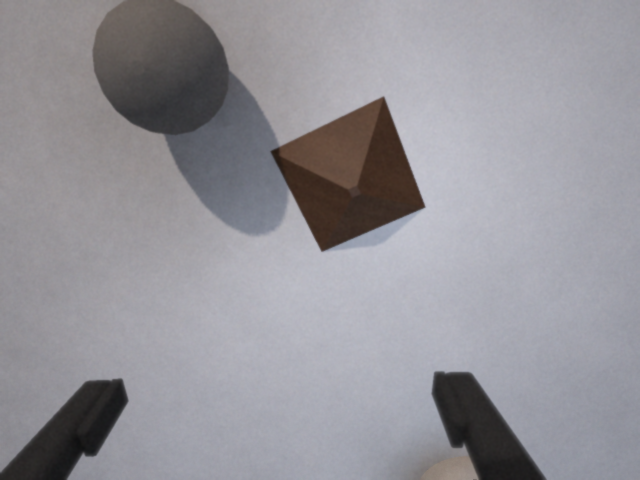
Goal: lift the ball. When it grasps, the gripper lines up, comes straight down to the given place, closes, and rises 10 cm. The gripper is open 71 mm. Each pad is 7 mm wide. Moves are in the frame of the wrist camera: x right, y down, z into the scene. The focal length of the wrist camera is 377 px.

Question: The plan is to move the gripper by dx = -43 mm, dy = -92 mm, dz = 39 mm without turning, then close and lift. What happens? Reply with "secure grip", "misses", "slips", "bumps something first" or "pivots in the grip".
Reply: secure grip

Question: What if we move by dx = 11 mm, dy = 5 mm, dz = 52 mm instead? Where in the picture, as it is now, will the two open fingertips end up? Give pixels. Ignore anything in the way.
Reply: [228, 346] and [419, 342]

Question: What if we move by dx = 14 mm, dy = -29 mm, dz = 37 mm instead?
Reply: [228, 256] and [442, 252]

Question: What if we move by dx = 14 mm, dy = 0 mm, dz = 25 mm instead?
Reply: [216, 355] and [453, 350]

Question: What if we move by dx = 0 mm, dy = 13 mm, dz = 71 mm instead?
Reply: [212, 353] and [382, 349]
